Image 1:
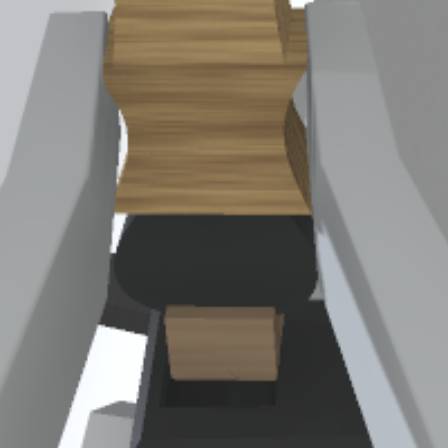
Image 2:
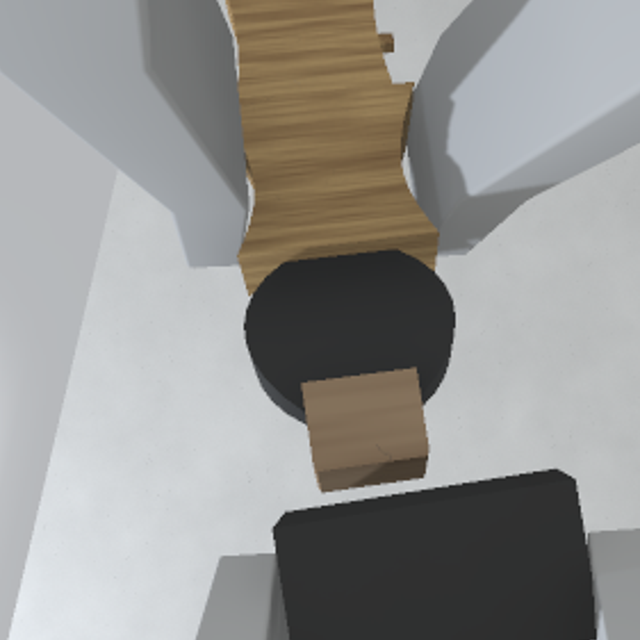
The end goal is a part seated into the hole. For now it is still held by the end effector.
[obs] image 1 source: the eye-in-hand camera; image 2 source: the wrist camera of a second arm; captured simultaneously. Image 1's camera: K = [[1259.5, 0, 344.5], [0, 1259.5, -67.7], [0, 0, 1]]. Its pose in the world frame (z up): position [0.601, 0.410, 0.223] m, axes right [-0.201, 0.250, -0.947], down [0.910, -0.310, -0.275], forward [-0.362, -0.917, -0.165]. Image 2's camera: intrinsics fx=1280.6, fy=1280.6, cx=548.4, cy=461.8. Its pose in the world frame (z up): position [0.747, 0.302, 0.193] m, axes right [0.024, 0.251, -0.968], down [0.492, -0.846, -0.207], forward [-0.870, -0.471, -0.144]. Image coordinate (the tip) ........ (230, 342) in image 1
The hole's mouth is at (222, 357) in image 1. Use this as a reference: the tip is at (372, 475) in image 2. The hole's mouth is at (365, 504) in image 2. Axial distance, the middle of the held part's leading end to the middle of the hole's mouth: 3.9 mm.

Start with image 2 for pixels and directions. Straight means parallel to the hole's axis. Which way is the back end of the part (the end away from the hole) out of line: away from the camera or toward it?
Away from the camera
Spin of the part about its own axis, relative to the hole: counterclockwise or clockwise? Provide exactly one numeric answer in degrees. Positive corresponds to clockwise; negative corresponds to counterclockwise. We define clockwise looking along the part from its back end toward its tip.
1.8
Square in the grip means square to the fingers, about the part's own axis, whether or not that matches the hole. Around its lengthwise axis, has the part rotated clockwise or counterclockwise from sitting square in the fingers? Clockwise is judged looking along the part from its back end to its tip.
clockwise
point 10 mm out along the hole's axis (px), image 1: (215, 315)
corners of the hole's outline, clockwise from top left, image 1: (176, 316), (276, 314), (271, 401), (164, 403)
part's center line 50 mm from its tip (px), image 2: (322, 144)
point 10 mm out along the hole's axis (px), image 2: (353, 433)
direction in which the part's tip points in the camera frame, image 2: [0.17, 0.97, -0.19]
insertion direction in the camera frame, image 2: [0.17, 0.98, -0.06]
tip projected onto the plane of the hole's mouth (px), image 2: (377, 502)
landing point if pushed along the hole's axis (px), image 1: (232, 358)
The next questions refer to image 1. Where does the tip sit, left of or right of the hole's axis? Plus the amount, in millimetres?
right, 1.6 mm
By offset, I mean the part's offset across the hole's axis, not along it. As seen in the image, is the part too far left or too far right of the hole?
Too far right
